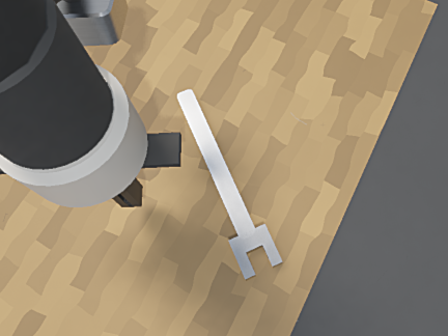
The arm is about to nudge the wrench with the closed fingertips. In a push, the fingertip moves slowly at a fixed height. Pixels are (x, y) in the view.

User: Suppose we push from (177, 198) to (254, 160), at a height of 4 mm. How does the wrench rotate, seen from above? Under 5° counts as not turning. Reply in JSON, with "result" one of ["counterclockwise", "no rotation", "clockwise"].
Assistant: {"result": "clockwise"}
